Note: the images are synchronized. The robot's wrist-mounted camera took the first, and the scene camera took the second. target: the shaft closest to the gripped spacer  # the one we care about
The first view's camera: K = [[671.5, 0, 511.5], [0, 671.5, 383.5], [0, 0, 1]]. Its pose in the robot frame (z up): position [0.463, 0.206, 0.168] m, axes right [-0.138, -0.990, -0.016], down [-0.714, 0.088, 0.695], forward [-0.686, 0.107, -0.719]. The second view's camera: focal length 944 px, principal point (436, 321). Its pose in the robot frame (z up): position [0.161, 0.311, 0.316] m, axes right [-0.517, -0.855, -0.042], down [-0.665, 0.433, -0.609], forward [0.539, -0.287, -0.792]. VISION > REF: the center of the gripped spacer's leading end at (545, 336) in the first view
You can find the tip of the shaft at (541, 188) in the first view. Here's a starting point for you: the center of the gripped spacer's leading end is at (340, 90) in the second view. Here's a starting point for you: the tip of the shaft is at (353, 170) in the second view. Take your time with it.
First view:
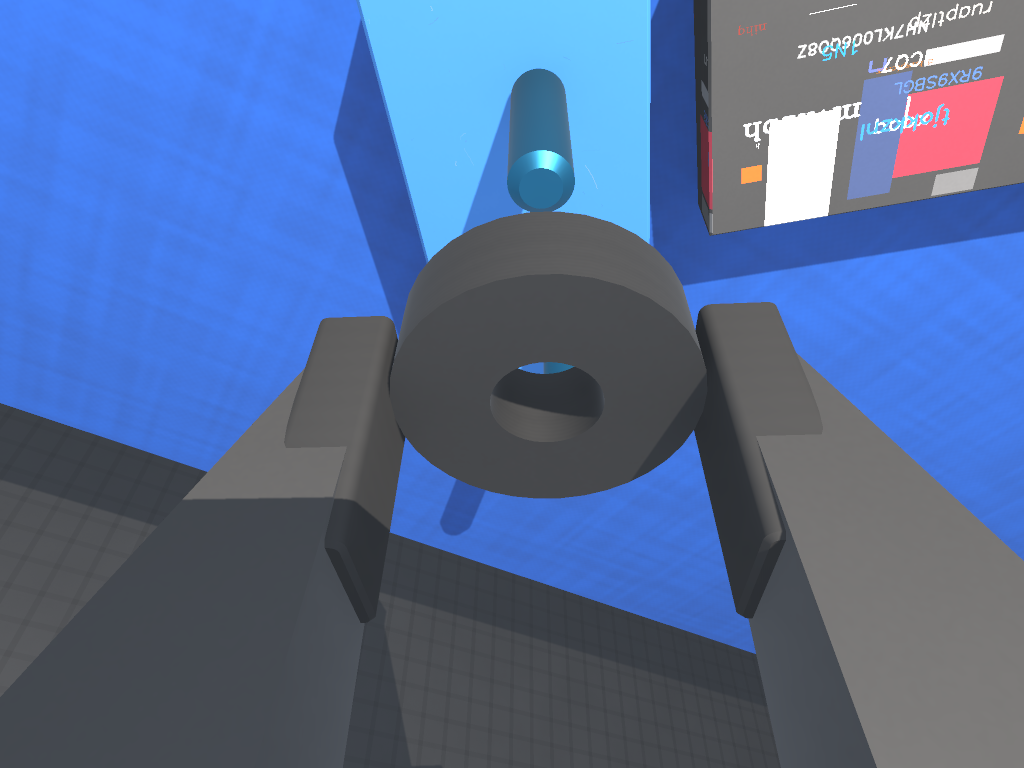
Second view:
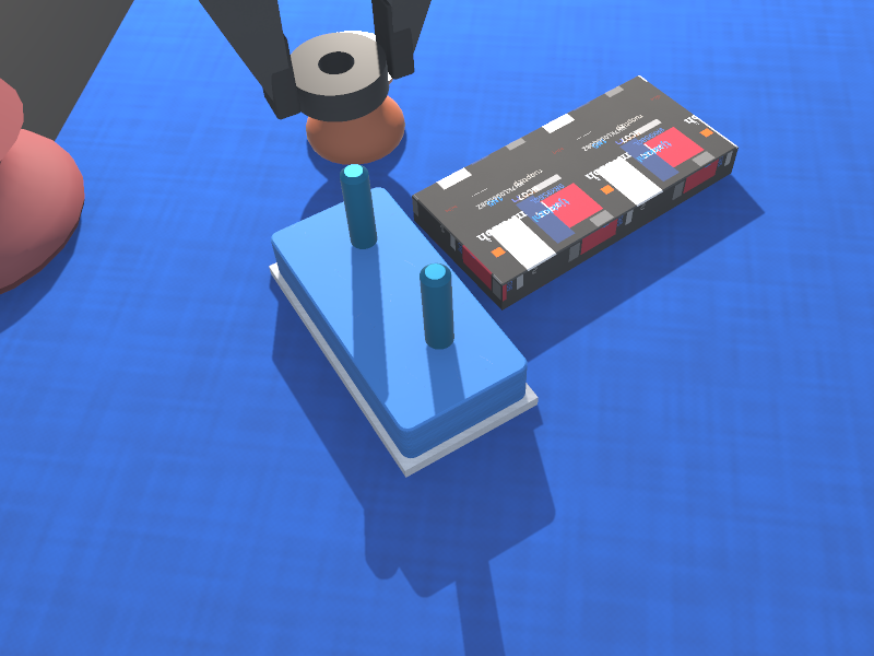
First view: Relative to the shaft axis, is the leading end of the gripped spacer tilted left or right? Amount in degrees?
0 degrees
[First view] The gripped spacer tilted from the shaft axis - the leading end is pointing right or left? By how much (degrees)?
0 degrees
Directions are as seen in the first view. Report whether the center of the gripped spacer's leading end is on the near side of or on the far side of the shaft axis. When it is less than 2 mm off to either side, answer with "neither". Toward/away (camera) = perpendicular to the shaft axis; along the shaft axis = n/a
neither
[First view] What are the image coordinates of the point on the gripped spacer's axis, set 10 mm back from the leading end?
(546, 394)
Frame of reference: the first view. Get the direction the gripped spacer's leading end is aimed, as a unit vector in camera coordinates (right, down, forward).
[0.02, -0.69, 0.72]
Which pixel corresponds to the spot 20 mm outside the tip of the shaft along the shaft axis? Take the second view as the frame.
(347, 130)
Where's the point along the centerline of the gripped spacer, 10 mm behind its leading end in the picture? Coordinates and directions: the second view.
(336, 66)
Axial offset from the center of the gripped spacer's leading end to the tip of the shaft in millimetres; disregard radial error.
38.0 mm
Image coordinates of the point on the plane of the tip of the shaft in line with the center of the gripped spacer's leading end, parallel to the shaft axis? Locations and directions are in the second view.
(352, 169)
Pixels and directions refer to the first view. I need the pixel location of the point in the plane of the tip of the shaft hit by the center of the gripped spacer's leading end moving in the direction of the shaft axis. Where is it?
(540, 185)
